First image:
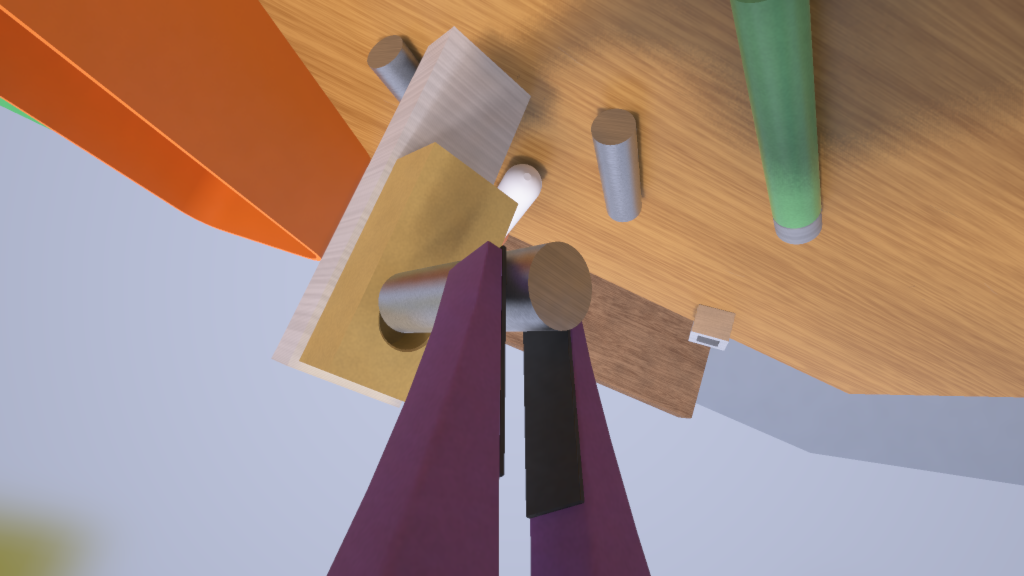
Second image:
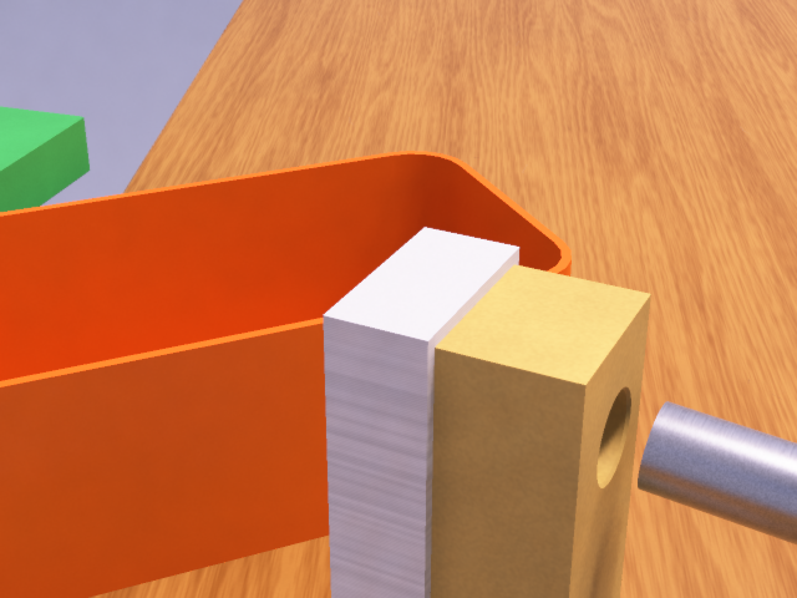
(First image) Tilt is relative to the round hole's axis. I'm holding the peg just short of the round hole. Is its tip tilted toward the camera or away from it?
Toward the camera.
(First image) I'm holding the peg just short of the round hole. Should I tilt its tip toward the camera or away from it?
Away from the camera.
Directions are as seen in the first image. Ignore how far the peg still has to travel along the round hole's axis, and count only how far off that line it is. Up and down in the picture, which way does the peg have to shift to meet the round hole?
Down
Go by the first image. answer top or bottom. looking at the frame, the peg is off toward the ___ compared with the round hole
top
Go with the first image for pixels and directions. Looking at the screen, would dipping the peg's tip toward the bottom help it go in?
No
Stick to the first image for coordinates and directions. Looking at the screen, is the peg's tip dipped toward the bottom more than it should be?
Yes
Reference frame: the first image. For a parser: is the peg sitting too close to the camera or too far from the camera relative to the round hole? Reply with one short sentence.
It is too close to the camera.
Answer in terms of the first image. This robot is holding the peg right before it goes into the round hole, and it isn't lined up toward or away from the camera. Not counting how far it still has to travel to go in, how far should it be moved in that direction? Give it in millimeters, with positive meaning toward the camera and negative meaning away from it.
-3 mm
